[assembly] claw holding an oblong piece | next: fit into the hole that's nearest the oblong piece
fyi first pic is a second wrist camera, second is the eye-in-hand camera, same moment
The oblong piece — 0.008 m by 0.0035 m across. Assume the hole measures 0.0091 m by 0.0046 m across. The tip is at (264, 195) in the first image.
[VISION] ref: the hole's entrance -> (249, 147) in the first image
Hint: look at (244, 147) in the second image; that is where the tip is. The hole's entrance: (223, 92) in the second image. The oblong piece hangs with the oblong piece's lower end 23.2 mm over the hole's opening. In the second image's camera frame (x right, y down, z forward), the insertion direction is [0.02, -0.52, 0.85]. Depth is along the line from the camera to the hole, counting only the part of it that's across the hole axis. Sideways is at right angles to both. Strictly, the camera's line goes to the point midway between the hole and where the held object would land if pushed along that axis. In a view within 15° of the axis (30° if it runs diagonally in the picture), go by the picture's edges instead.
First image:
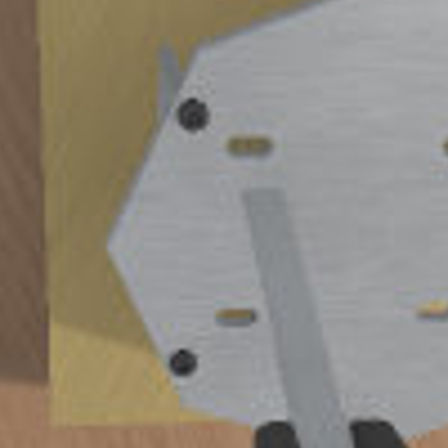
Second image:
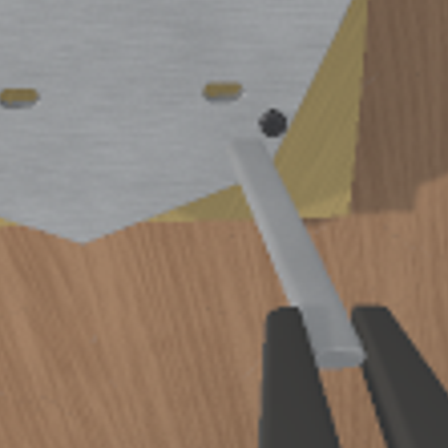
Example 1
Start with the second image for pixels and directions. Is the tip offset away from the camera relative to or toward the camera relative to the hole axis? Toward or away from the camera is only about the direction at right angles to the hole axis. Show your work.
The second image: tip at (244, 147), hole at (223, 92)
The first image: tip at (264, 195), hole at (249, 147)
Let g be the gap along the axis, d the offset away from the second image's camera, and s the offset to the right in the second image
s ≈ 0.5 mm
In the second image it looks 11.7 mm out along the axis: 0.42 g + 0.91 d = 11.7
In the first image it looks 8.9 mm out along the axis: 0.47 g - 0.88 d - 0.03 s = 8.9
Solving: g = 23.1 mm, d = 2.2 mm
Answer: away
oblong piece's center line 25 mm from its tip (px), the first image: (284, 274)
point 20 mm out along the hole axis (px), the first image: (267, 196)
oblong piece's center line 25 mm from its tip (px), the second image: (271, 204)
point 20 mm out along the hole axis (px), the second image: (237, 131)
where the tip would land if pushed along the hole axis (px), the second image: (228, 101)
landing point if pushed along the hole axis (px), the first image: (243, 138)
